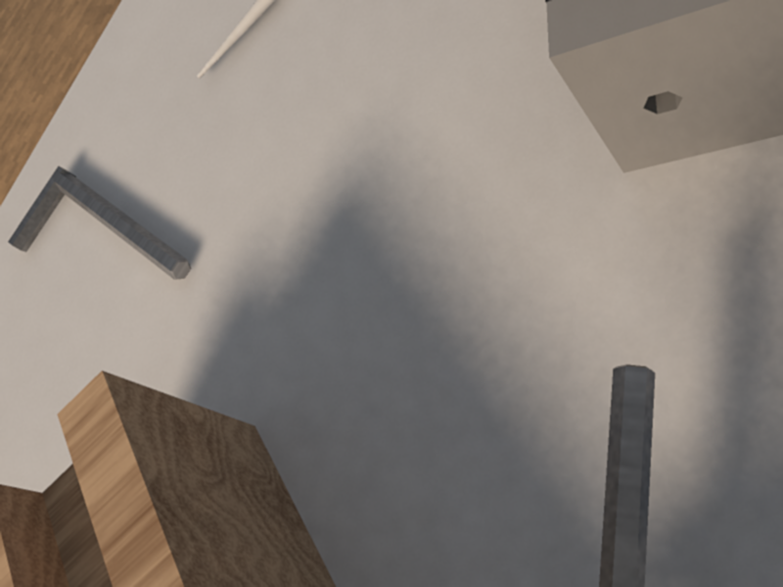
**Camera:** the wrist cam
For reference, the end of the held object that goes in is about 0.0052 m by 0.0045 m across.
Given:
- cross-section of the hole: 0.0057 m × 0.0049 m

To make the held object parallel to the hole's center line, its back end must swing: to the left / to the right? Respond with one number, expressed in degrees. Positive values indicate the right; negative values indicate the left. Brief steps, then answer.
Leading end at (634, 368)
20 mm back along its center line: (624, 531)
If it were straight, that would be at (647, 531)
The difference has a component of 23.4 px to the left
At about 8.73 px/mm, that's 23.4 / 8.73 = 2.7 mm
Its back end leans asin(2.7 / 20) = 8° that way, so its leading end points to the right
So: 8
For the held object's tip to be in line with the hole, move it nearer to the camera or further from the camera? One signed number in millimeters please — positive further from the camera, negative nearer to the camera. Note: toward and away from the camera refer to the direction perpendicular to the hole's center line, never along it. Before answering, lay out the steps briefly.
Leading end at (634, 368), hole at (662, 102)
Gap along the axis ≈ 40.8 mm
Pushed straight in, it lands at (612, 99)
Its miss has a component of 10.4 px nearer to the camera
Scale that way ≈ 3.96 px/mm
Offset = 10.4 / 3.96 = 2.6 mm
So: 2.6
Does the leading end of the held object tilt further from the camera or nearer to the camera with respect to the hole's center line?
nearer
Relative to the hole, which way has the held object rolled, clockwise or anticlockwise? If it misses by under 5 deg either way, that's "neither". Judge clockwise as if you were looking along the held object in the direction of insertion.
clockwise
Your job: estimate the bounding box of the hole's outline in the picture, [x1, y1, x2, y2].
[643, 91, 682, 113]
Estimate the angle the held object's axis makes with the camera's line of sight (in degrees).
77
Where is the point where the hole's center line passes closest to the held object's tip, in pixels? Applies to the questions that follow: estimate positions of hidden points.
(692, 371)
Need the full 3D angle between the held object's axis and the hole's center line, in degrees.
9
